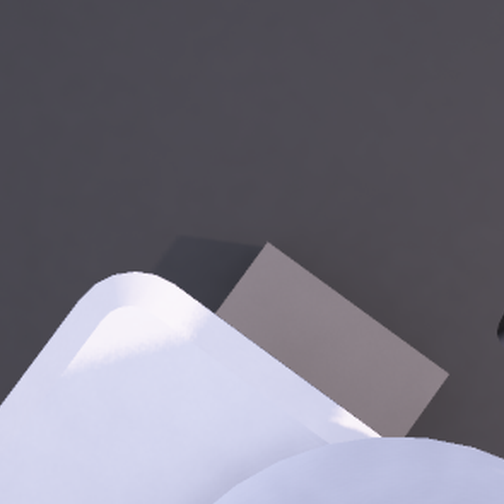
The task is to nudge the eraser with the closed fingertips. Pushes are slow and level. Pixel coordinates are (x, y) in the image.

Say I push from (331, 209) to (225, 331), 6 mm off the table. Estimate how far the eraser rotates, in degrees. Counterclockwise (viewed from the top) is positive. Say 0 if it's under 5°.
50
